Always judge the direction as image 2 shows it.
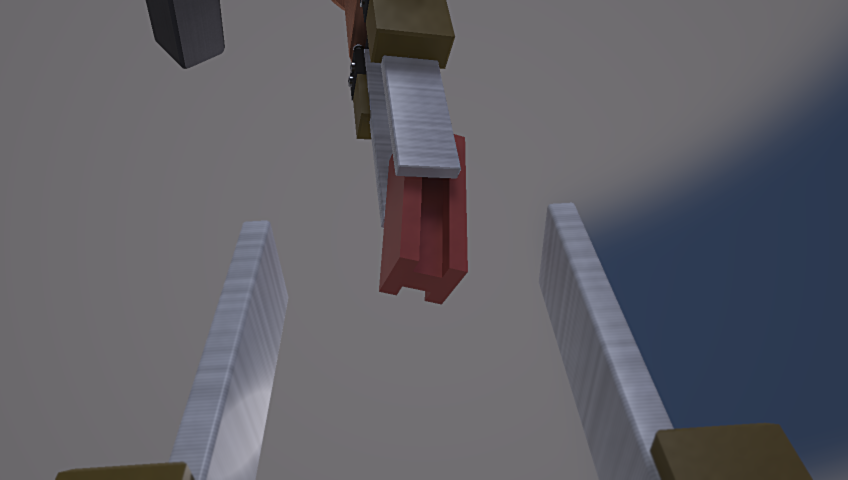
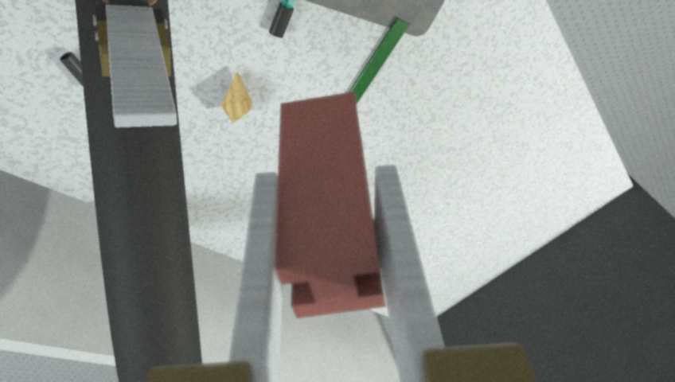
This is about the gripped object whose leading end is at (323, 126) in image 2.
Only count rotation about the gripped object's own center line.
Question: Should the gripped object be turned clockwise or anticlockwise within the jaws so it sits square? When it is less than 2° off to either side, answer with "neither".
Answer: clockwise
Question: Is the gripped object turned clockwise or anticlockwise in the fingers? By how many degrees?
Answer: anticlockwise, 7°
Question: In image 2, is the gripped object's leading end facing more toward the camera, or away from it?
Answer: away
